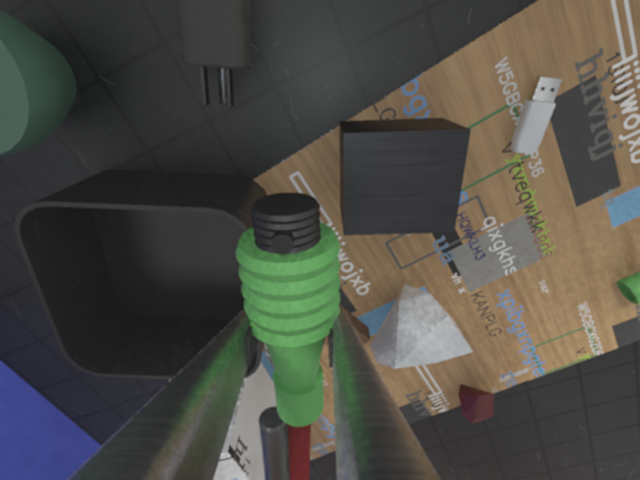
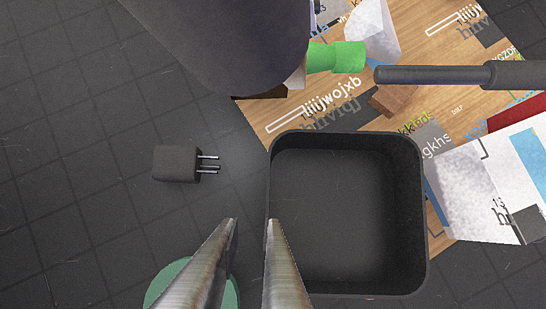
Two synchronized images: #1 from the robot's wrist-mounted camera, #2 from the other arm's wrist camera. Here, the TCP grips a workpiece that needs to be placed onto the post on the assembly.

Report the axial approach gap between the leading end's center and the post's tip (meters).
0.0082 m
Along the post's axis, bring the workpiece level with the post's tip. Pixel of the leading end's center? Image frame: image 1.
(300, 418)
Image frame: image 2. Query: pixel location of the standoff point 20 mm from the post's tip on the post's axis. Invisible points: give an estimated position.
(342, 74)
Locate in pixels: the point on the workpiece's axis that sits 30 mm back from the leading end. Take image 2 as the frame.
(311, 58)
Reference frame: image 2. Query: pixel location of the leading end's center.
(361, 57)
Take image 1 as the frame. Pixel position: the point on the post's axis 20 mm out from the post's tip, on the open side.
(270, 381)
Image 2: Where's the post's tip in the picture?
(375, 74)
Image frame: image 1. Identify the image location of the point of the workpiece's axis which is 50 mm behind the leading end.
(292, 301)
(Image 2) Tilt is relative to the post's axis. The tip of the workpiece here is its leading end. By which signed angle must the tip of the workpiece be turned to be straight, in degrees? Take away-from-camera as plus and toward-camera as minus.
-2°
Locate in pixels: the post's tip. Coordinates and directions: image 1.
(272, 417)
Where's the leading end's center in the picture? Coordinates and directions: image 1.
(300, 404)
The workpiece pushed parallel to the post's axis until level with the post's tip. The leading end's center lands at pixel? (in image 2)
(374, 57)
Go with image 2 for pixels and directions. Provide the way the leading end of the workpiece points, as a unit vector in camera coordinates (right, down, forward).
[1.00, -0.03, 0.04]
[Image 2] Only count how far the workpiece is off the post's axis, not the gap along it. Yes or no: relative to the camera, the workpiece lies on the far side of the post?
Yes
